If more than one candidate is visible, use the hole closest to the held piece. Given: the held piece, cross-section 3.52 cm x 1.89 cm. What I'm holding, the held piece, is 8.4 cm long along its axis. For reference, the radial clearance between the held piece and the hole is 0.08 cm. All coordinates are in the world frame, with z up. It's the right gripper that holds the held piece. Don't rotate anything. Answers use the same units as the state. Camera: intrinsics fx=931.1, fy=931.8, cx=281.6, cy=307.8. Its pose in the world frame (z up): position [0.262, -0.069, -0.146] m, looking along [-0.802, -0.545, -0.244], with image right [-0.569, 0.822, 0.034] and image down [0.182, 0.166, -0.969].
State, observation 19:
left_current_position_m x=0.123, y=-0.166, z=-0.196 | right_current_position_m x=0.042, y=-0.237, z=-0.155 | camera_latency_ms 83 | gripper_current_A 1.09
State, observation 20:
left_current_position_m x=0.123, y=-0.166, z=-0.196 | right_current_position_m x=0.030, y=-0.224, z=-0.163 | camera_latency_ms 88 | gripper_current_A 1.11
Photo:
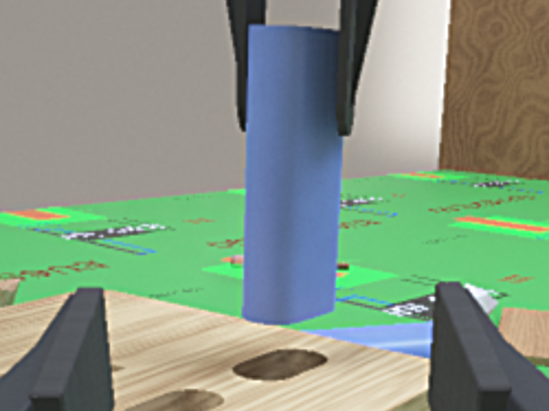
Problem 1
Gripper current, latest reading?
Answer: 1.11 A

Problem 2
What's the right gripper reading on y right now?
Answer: -0.224

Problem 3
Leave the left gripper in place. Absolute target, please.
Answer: x=0.123, y=-0.166, z=-0.196
